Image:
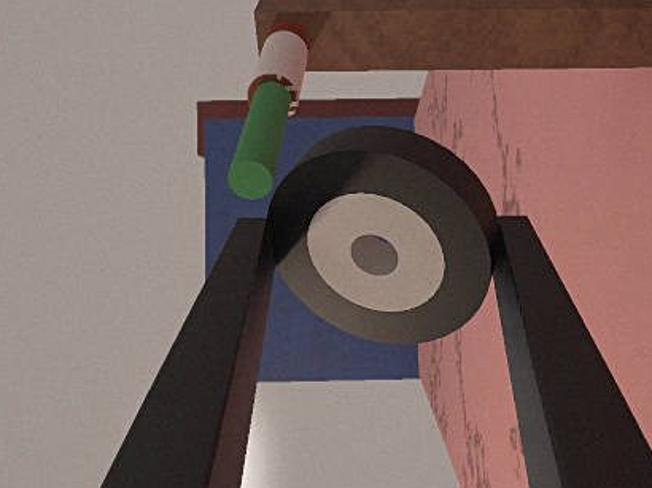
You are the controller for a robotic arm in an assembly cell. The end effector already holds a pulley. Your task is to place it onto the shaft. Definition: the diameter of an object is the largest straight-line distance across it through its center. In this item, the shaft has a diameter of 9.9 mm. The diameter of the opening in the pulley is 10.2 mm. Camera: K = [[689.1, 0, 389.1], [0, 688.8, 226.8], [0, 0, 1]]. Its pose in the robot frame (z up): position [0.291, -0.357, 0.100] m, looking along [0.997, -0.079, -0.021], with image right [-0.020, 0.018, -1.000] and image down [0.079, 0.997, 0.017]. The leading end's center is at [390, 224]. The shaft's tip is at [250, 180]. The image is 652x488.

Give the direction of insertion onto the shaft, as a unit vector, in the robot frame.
[0.78, -0.63, 0.00]

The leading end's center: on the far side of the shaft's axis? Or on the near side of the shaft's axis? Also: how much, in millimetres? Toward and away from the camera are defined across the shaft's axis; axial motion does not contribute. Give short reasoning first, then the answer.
Leading end at [390, 224], shaft at [250, 180]
Gap along the axis ≈ 10.1 mm
Pushed straight on, it lands at [389, 199]
Its miss has a component of 4.1 px to the far side
Scale that way ≈ 3.81 px/mm
Offset = 4.1 / 3.81 = 1.1 mm
Answer: far side, 1.1 mm

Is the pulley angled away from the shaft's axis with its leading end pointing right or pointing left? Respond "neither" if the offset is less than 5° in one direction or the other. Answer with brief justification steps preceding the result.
Leading end at [390, 224]
10 mm back along its center line: [376, 251]
If it were straight, that would be at [392, 252]
The difference has a component of 15.4 px left
At about 4.9 px/mm, that's 15.4 / 4.9 = 3.1 mm
Its back end leans asin(3.1 / 10) = 18° that way, so its leading end points right
Answer: right

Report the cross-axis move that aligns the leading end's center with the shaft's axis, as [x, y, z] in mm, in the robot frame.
[-3.6, -4.4, 30.8]

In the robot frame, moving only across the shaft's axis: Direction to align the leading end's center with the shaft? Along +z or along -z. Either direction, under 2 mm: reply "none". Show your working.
Move right ≈ -31.3 mm, along [0.09, 0.11, -0.99]
Move to the far side ≈ -1.1 mm, along [0.62, 0.77, 0.15]
z: -31.3 × -0.99 + -1.1 × 0.15 = 30.8 mm
Answer: +z
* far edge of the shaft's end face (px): [249, 199]
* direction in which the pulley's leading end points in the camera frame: [0.29, -0.54, 0.79]
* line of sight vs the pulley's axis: 38°
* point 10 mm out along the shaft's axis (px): [243, 204]
